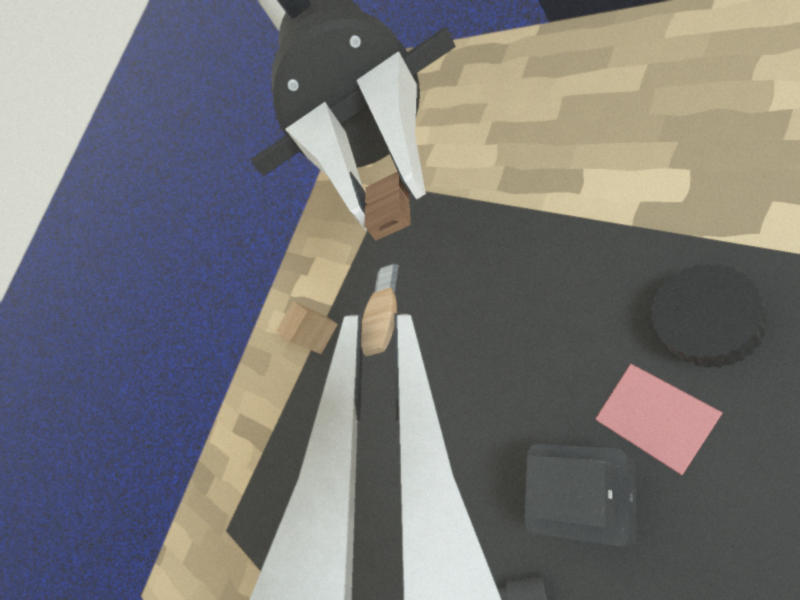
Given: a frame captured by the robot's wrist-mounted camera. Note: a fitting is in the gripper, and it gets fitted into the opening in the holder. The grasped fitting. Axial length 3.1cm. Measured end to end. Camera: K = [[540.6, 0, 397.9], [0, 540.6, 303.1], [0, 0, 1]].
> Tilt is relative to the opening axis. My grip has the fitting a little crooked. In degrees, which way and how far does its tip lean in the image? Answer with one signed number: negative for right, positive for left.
-7°
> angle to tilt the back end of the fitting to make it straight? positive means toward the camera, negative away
+2°
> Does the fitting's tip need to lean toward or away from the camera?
It needs to lean away from the camera.
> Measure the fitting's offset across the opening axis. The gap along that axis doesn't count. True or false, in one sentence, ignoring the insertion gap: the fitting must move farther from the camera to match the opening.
True, it must move farther from the camera.
